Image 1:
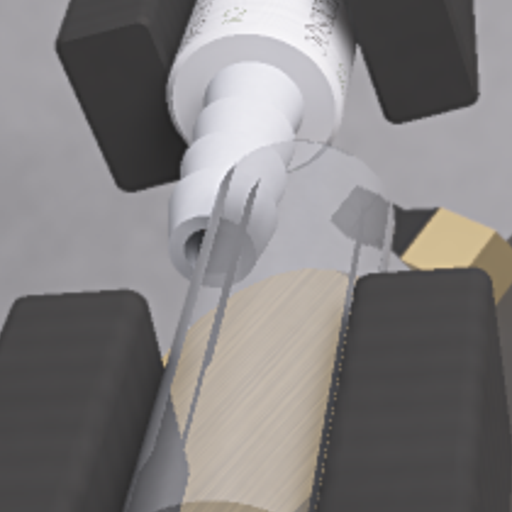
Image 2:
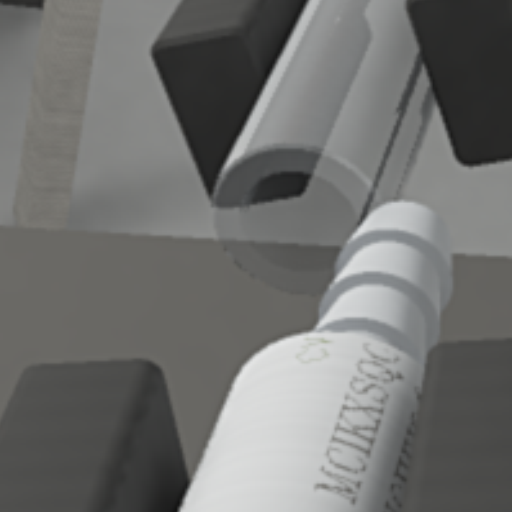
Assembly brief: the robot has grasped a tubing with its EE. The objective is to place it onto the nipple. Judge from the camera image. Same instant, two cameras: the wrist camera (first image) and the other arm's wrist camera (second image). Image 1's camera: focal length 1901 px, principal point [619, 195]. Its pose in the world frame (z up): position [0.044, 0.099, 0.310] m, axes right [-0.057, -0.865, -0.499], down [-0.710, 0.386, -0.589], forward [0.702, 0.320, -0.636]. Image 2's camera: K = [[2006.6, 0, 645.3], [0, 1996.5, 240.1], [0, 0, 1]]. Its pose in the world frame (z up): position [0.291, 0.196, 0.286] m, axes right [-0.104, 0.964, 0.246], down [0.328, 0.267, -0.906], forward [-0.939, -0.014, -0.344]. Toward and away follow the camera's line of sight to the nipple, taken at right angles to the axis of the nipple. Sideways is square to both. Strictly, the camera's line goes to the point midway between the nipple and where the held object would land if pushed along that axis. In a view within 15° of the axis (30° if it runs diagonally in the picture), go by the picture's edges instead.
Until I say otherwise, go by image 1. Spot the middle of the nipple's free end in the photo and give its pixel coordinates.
[212, 251]
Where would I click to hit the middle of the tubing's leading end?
[305, 214]
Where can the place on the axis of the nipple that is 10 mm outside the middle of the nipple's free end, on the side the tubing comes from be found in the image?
[190, 327]
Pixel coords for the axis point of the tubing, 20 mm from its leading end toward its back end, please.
[270, 373]
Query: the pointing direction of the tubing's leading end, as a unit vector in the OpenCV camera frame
[-0.02, -0.54, 0.84]
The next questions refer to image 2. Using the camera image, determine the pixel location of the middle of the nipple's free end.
[407, 239]
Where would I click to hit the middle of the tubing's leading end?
[299, 222]
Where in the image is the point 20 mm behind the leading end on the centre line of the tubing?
[351, 100]
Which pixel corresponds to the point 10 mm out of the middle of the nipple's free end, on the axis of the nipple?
[429, 174]
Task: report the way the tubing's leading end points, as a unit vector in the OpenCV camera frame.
[-0.08, 0.53, -0.84]
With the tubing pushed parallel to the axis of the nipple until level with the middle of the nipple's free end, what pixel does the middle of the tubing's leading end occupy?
[299, 223]
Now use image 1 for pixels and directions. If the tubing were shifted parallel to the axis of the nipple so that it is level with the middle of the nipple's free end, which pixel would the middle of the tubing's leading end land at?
[305, 213]
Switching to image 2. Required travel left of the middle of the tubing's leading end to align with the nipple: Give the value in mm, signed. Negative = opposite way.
-8.1
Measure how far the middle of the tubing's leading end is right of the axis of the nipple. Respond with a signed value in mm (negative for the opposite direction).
-8.1
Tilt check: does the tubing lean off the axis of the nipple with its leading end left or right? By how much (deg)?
0°
